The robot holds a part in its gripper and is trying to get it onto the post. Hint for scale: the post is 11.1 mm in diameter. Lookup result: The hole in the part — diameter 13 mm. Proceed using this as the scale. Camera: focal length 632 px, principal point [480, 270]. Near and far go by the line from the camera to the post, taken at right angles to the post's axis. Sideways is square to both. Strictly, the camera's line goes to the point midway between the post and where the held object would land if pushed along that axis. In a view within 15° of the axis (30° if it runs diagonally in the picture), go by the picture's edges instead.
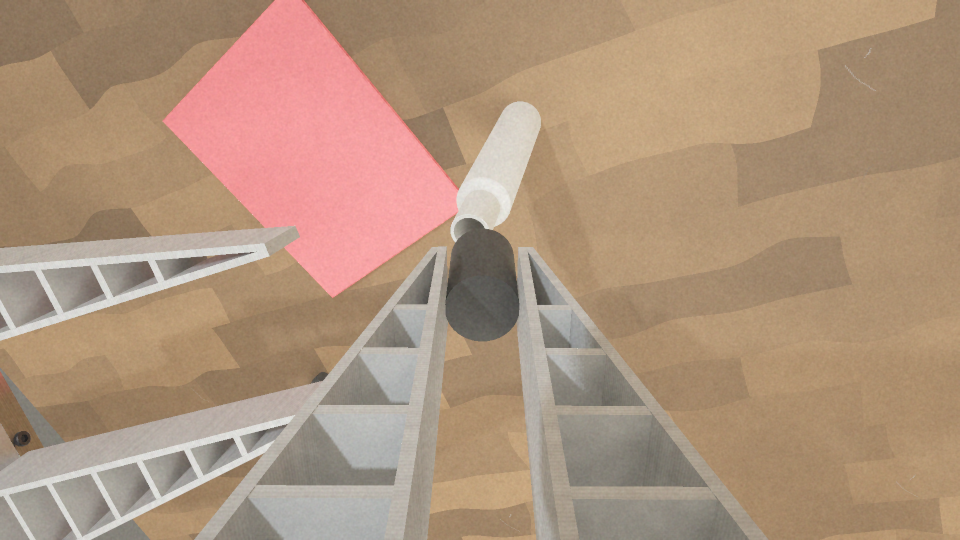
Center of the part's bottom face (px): [482, 257]
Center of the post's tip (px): [469, 232]
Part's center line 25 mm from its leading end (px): [482, 304]
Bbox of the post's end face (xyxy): [450, 214, 489, 250]
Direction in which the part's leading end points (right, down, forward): [0.00, -0.42, 0.91]
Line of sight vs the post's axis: 30°
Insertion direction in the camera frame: [0.19, -0.50, 0.84]
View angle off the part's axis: 23°
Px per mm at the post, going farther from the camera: 3.2
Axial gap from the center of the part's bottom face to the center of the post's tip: 17.1 mm
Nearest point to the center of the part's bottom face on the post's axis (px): [455, 263]
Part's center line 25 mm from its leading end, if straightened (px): [460, 314]
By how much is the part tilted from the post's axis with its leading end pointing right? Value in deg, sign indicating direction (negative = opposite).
-8
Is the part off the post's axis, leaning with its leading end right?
No
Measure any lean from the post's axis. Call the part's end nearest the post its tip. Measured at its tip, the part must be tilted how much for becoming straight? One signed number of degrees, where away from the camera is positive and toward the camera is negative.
-10°
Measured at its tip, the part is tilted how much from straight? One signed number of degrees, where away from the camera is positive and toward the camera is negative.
+10°
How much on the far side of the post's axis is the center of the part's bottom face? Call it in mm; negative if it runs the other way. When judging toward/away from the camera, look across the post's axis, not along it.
-4.7
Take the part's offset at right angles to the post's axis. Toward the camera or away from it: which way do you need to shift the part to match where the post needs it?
Away
